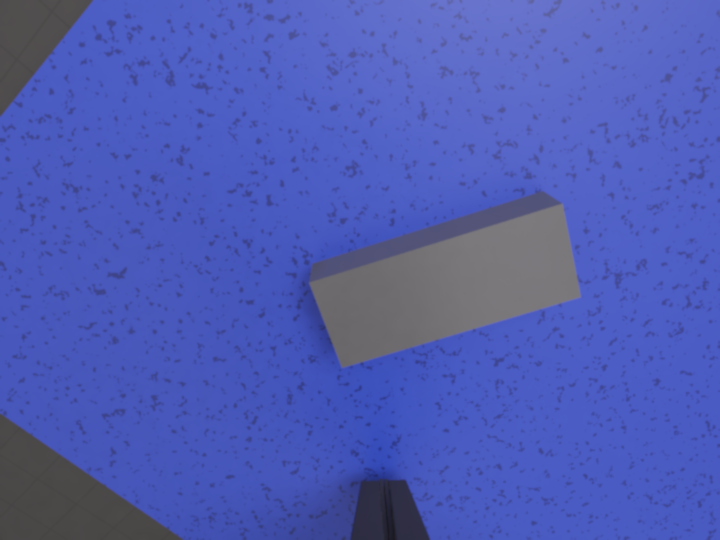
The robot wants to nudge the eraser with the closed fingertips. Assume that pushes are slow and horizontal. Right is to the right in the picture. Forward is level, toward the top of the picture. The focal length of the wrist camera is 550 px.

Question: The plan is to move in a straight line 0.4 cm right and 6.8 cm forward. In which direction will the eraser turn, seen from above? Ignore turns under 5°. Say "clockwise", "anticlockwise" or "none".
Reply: clockwise
